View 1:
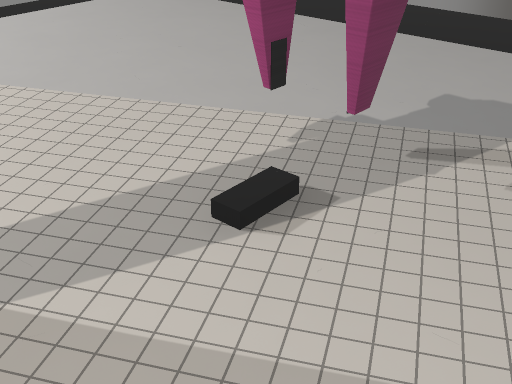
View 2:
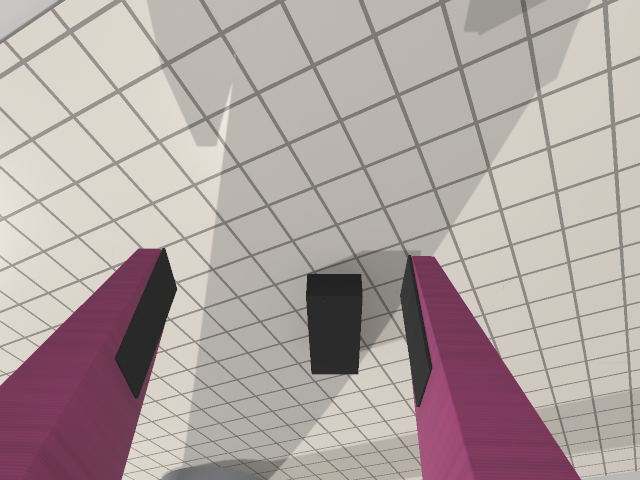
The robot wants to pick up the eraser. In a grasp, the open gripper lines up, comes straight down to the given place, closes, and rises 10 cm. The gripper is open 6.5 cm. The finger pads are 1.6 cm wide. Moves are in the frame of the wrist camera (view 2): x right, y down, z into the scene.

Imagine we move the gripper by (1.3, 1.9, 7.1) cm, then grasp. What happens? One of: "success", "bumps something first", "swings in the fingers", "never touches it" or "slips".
success

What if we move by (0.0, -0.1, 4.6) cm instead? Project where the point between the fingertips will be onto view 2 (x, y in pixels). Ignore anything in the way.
(296, 261)

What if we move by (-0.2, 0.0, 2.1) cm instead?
(287, 267)

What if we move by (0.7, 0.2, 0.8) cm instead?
(313, 276)
